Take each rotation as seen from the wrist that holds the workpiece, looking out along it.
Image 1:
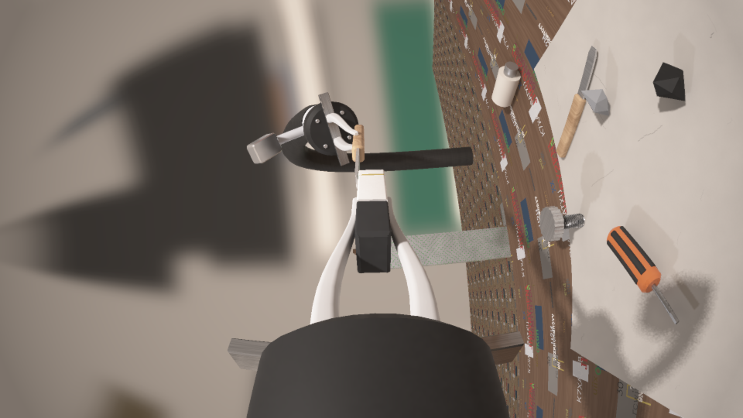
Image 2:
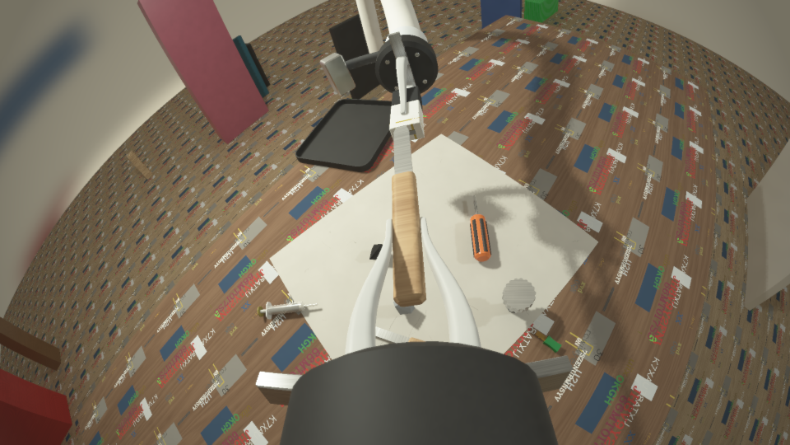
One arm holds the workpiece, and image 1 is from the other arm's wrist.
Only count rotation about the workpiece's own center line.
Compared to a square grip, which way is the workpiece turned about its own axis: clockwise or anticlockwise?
anticlockwise
